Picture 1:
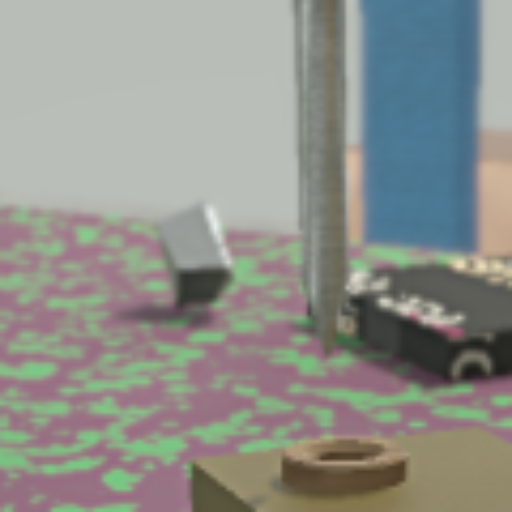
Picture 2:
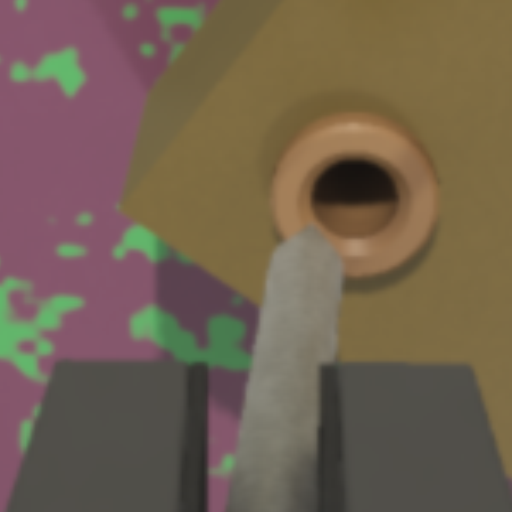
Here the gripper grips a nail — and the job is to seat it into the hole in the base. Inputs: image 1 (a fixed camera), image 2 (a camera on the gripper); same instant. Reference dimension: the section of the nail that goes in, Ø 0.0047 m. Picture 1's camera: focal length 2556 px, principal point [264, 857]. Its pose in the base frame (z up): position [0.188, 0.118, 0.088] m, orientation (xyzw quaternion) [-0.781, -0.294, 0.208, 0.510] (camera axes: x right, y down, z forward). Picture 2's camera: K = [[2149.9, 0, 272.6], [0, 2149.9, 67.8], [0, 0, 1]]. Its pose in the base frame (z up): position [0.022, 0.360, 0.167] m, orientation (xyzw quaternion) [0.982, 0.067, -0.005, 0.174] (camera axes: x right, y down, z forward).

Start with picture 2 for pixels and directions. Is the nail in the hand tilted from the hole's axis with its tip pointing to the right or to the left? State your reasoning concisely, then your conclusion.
Tip at [312, 228]
30 mm back along its center line: [282, 437]
If it were straight, that would be at [303, 456]
The difference has a component of 20.6 px to the left
At about 18.53 px/mm, that's 20.6 / 18.53 = 1.1 mm
Its back end leans asin(1.1 / 30) = 2° that way, so its tip points to the right
Answer: Right
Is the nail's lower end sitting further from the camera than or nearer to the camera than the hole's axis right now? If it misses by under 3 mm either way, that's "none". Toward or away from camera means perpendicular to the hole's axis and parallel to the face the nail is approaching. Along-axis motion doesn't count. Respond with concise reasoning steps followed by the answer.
Picture 2: tip at [312, 228], hole at [354, 204]
Picture 1: tip at [328, 354], hole at [344, 450]
Let g be the gap along the axis, d the offset away from picture 2's camera, and s the offset to the right in picture 2
s ≈ -2.9 mm
In picture 2 it looks 1.6 mm out along the axis: 0.4 g + 0.92 d + 0.02 s = 1.6
In picture 1 it looks 9.1 mm out along the axis: 0.97 g - 0.2 d - 0.14 s = 9.1
Solving: g = 8.6 mm, d = -1.9 mm
Answer: none
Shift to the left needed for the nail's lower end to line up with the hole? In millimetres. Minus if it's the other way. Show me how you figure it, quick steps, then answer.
Tip at [312, 228], hole at [354, 204]
Gap along the axis ≈ 8.5 mm
Pushed straight in, it lands at [313, 179]
Its miss has a component of 41.1 px to the left
Scale that way ≈ 14.09 px/mm
Offset = 41.1 / 14.09 = 2.9 mm
Answer: -2.9
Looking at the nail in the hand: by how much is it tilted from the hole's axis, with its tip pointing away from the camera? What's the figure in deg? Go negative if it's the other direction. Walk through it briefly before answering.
If it were straight, the nail would be seen about 24° from end-on
It's seen about 22° from end-on
Its back end leans 24 - 22 = 2° nearer to the camera, so its tip points further from the camera
Answer: +2
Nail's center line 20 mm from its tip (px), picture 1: [322, 138]
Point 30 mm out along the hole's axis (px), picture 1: [339, 127]
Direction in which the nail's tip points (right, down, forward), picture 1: [0.04, 0.94, 0.34]
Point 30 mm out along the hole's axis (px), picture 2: [356, 411]
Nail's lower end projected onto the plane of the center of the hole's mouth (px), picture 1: [329, 442]
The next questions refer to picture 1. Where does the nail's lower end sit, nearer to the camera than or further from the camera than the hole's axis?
Further
